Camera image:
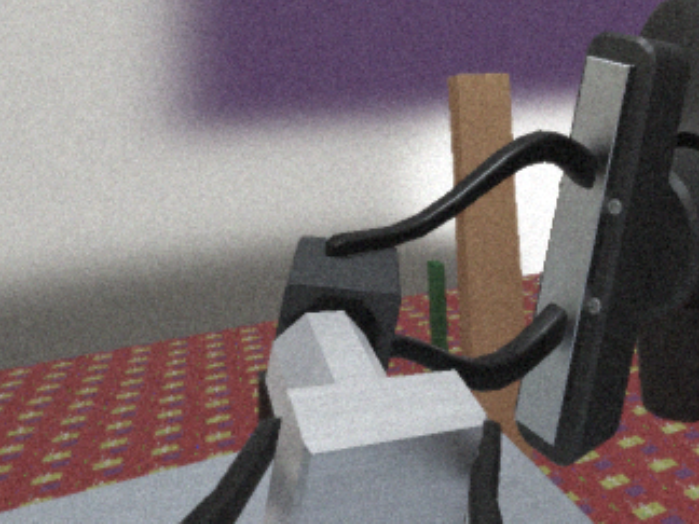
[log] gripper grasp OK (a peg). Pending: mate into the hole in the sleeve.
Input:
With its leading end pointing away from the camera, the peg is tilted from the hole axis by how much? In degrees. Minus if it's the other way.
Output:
-1.5

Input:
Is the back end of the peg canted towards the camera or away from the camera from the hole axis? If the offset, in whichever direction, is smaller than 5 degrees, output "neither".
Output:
neither

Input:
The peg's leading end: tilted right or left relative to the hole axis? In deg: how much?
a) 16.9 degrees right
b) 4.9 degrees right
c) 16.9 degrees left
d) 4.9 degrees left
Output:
c

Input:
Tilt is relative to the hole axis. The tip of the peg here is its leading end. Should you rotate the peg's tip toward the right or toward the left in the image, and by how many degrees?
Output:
Toward the right, 16.9°

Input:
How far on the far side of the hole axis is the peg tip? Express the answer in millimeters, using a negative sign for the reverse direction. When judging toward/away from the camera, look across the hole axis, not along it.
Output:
0.0
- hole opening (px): (334, 343)
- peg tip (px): (316, 356)
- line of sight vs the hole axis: 27.9 degrees
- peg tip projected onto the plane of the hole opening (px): (318, 343)
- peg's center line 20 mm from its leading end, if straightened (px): (307, 419)
